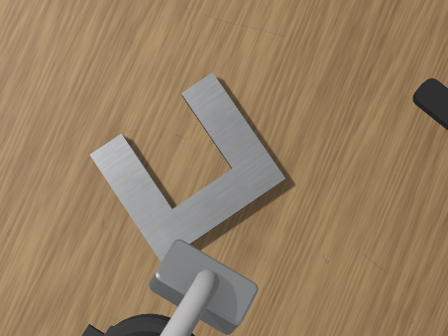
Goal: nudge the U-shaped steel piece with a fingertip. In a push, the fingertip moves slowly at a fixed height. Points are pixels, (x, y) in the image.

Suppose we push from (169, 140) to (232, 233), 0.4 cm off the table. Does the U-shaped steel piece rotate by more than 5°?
No.
